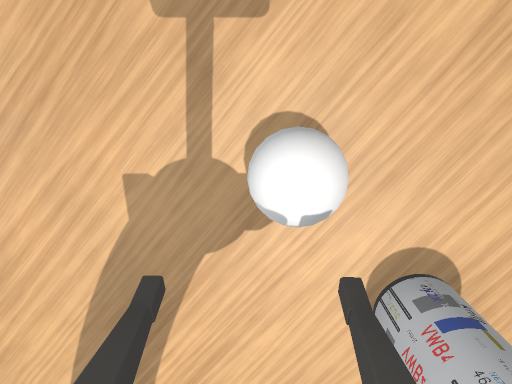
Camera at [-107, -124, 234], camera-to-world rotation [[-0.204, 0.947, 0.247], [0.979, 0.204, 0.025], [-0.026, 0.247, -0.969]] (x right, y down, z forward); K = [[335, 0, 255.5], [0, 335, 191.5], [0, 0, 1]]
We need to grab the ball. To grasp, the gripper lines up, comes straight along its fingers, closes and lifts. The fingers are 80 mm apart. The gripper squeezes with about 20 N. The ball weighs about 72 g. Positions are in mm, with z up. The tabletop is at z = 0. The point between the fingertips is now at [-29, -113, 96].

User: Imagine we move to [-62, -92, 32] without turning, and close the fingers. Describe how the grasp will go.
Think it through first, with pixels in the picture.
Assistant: Open fingertips: [235, 190] and [364, 190]
Their height above the table: 32 mm
Way in: clear.
The fingers overlap it by 27 mm from their tips.
Width at the pads: 59 mm
Once gripped, the pads press on it about 15° from head-on.
Weight: about 72 g
Center of mass: [297, 177]
The pads can hold that.
Answer: It's held firmly, and lifts cleanly.
